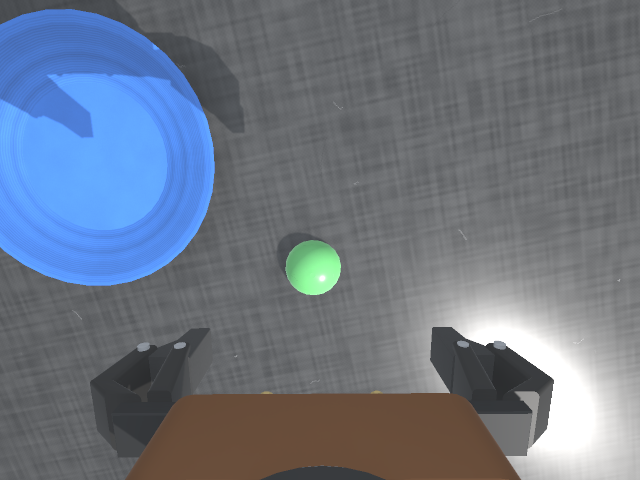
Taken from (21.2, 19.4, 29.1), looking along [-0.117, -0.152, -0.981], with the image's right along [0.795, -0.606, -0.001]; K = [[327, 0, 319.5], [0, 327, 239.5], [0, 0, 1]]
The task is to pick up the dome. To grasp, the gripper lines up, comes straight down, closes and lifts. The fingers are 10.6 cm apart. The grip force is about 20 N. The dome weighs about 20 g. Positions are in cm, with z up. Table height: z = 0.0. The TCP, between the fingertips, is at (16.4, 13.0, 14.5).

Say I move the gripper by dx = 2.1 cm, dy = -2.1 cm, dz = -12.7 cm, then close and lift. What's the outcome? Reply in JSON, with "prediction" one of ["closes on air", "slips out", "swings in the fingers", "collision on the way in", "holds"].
{"prediction": "collision on the way in"}

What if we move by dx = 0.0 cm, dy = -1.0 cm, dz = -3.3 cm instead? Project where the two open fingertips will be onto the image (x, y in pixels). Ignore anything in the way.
(241, 328) and (421, 327)

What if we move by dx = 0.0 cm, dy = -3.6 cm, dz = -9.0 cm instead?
(280, 320) and (418, 320)
